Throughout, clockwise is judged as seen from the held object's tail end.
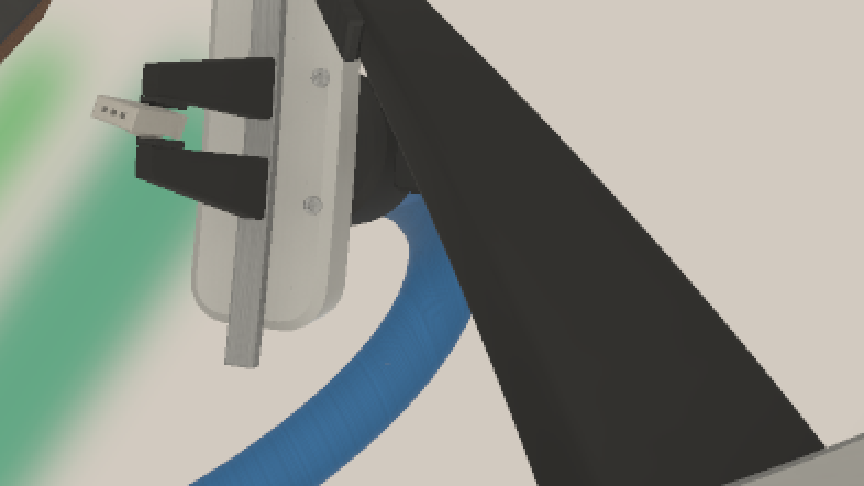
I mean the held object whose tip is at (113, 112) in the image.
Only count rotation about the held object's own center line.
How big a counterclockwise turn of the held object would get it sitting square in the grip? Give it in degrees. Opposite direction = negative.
-15
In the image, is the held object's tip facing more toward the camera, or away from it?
toward
